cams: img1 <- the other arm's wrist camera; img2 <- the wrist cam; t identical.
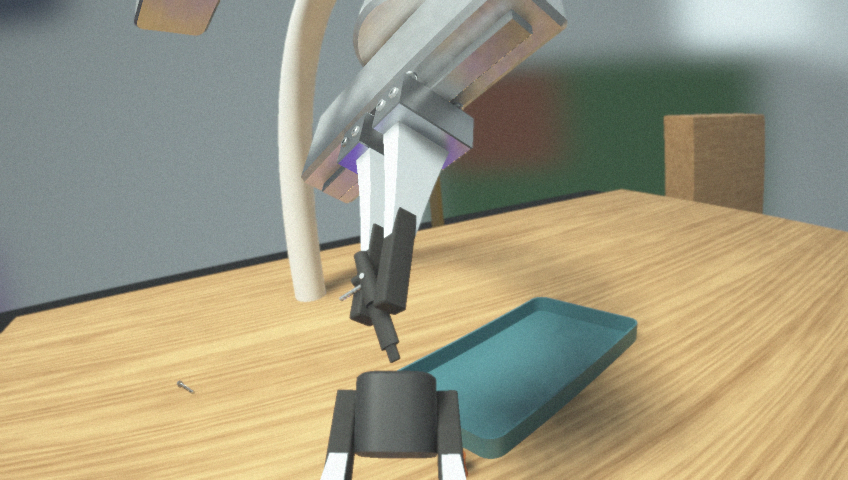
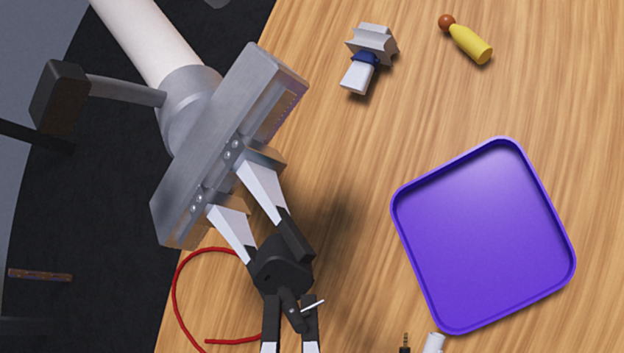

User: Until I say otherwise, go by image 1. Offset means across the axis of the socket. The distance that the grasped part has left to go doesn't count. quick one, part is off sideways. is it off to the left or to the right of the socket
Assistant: to the left
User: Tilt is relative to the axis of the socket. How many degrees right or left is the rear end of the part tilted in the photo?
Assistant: 18.6° left.
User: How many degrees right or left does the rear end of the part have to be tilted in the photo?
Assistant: 18.6° right.
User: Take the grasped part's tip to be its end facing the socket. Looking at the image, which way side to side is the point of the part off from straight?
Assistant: Right
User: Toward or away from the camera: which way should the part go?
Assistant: Toward the camera
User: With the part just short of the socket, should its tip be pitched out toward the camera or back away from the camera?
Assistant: Back away from the camera
